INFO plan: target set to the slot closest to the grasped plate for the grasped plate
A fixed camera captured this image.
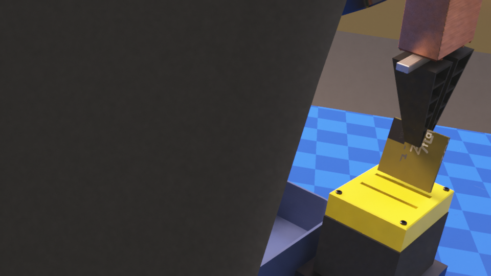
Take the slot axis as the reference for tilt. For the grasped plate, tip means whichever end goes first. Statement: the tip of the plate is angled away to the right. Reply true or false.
false
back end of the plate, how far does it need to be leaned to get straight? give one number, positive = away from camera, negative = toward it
-11.2°
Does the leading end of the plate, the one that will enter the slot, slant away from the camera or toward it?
toward
